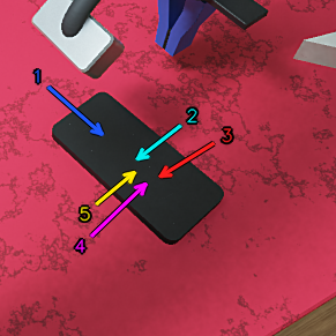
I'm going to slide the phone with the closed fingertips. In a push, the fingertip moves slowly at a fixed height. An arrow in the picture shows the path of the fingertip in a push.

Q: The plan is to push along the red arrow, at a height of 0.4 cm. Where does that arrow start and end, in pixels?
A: From (213, 143) to (160, 176)

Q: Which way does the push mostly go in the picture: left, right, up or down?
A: left

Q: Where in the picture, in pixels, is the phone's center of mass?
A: (134, 162)

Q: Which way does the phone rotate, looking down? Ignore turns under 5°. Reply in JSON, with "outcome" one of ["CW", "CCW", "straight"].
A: {"outcome": "CW"}
